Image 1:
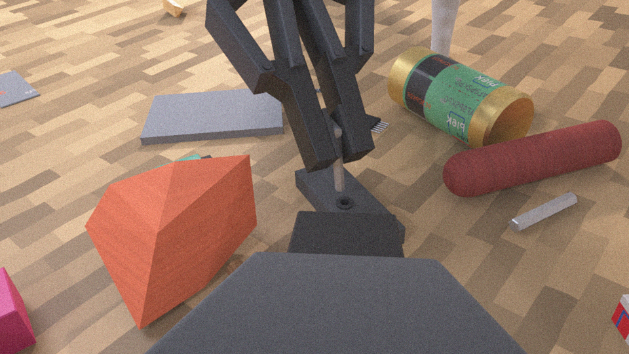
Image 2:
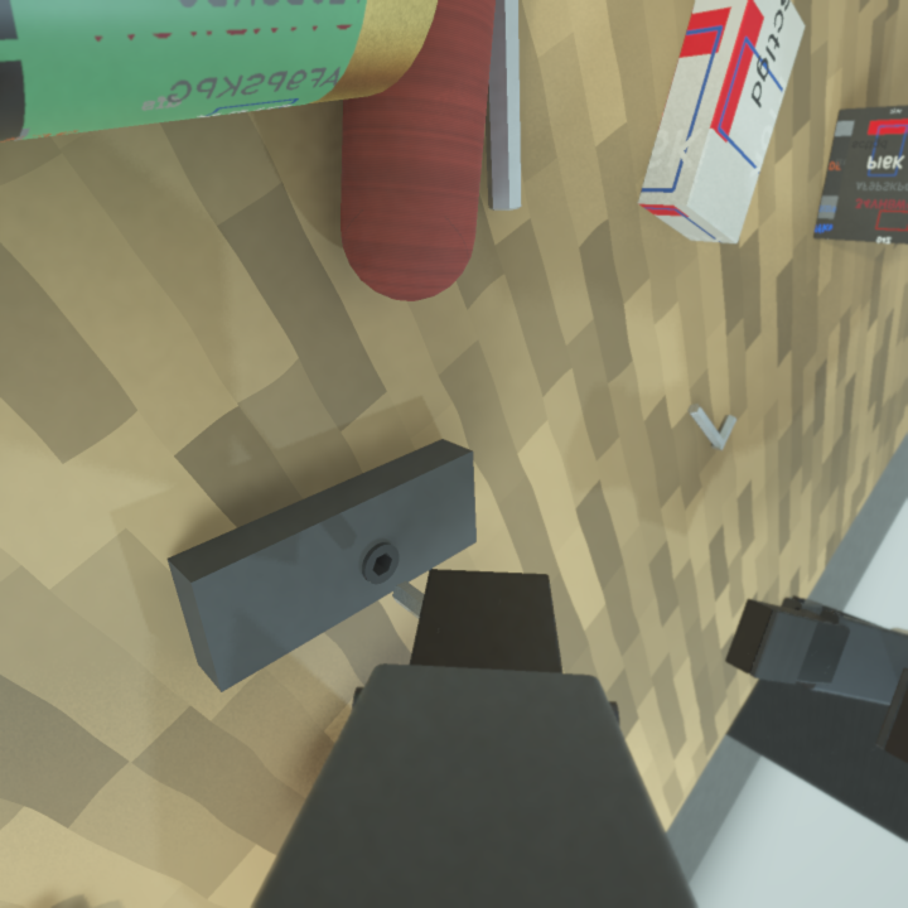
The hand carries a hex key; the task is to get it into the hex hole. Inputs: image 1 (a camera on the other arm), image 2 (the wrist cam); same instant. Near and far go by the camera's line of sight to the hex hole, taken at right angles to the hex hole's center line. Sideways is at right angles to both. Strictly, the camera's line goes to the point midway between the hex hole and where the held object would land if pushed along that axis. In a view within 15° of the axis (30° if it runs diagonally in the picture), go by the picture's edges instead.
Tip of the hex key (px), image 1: (339, 189)
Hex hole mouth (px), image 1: (344, 202)
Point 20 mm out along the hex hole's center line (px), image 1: (344, 171)
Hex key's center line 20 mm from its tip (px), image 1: (337, 158)
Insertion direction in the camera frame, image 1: [0.04, 0.80, 0.60]
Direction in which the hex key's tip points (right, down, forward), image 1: [0.09, 0.78, 0.62]
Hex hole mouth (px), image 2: (382, 564)
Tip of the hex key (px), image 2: (400, 590)
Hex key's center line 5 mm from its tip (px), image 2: (415, 601)
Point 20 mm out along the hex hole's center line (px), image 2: (442, 603)
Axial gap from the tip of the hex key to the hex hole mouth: 8 mm
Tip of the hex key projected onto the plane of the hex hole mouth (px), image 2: (376, 574)
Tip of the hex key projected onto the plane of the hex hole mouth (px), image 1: (340, 201)

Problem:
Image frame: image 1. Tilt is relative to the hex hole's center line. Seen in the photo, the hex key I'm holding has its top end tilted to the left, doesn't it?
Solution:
Yes

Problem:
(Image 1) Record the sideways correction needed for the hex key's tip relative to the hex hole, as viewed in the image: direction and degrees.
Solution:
Left, 3°

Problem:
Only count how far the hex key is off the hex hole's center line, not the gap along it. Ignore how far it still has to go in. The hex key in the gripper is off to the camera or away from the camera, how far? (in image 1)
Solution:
Away from the camera, 1 mm.

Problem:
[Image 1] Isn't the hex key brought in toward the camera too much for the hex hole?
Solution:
No
